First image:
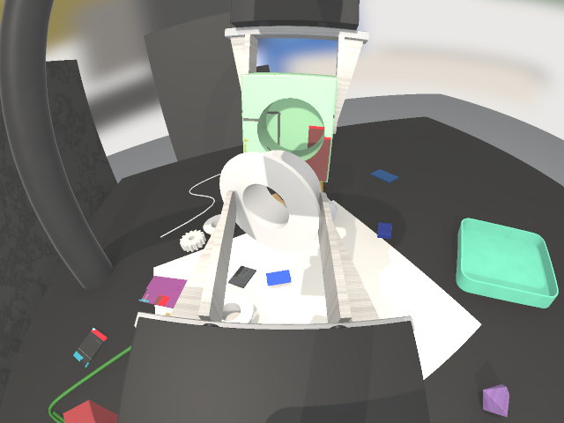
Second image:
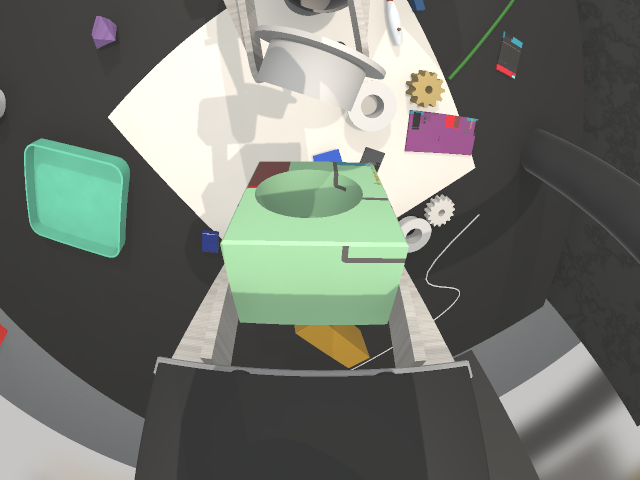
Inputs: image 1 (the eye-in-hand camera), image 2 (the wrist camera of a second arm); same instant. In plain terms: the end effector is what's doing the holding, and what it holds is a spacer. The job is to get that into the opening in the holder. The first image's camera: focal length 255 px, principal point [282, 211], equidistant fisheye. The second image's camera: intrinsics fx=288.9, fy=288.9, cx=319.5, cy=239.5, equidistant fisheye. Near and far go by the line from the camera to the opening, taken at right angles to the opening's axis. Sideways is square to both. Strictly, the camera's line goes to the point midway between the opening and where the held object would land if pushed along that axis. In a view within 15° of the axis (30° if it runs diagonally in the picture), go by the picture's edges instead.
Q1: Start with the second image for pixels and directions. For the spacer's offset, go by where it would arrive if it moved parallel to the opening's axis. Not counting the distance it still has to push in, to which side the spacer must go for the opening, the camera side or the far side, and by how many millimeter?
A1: To the camera side, 19 mm.

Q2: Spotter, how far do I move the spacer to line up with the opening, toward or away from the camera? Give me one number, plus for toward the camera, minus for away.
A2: +19 mm

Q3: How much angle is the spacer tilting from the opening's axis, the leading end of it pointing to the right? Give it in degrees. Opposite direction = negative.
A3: -20

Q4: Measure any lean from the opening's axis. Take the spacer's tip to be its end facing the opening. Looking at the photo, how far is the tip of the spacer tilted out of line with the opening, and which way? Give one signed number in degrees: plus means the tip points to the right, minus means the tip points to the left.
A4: -20°

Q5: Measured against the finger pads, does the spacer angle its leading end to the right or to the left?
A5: left

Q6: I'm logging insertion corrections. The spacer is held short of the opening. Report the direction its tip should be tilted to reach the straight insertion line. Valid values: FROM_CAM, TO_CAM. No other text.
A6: FROM_CAM

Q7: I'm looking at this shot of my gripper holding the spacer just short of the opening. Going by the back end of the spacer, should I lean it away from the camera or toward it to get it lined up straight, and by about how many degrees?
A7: Toward the camera, 7°

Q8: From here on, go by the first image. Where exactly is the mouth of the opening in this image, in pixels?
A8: [290, 131]

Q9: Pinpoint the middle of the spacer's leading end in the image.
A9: [285, 185]

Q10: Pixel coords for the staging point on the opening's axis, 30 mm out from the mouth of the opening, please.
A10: [281, 147]

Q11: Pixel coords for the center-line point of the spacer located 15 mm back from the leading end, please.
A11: [269, 202]

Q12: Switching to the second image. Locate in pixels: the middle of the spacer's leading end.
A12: [303, 94]

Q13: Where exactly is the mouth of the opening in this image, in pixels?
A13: [308, 189]

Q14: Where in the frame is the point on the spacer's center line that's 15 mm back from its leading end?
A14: [317, 59]

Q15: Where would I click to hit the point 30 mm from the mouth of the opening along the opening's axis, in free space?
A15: [309, 108]

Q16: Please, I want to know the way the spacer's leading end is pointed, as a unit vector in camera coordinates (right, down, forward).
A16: [-0.35, 0.82, 0.44]

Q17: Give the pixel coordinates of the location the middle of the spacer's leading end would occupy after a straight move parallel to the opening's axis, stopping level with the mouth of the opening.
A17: [303, 170]

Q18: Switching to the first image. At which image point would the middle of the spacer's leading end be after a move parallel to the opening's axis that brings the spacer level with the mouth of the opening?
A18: [293, 161]
